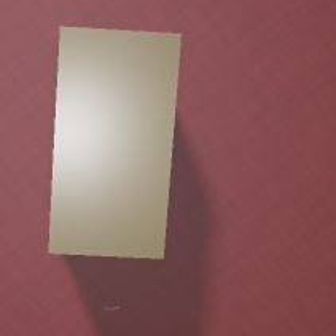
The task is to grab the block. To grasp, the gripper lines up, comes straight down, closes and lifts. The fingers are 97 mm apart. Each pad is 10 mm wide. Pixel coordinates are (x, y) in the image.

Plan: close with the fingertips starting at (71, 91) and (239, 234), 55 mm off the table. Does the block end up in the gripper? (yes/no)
no
